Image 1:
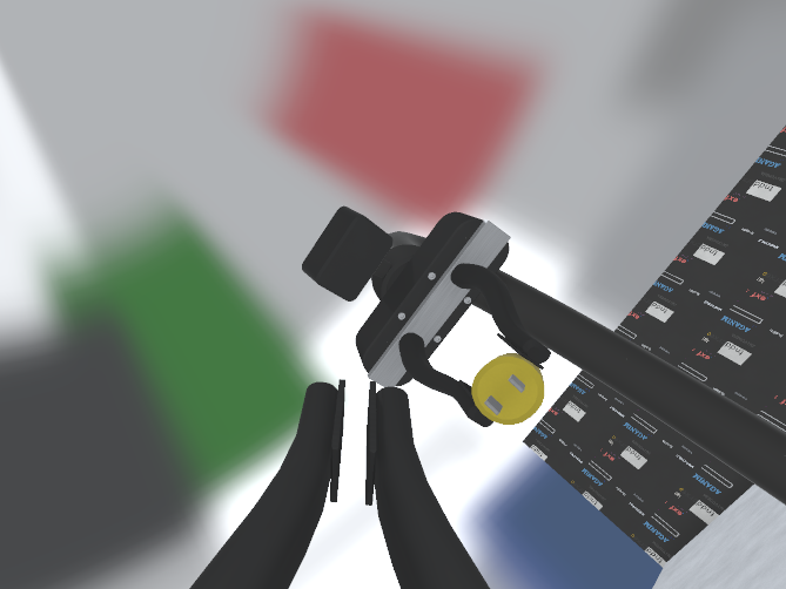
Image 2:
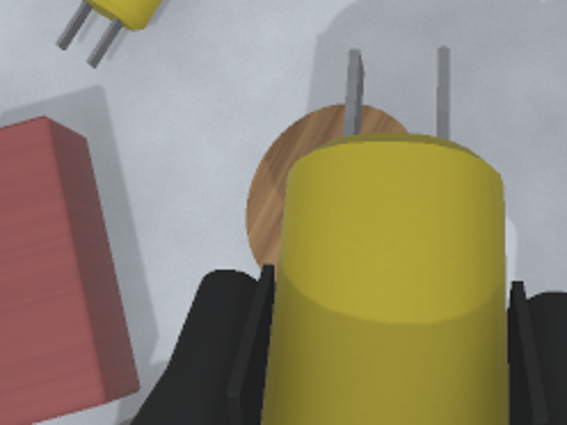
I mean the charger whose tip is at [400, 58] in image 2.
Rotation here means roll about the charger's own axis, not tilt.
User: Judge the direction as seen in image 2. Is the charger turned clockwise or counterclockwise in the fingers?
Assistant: counterclockwise
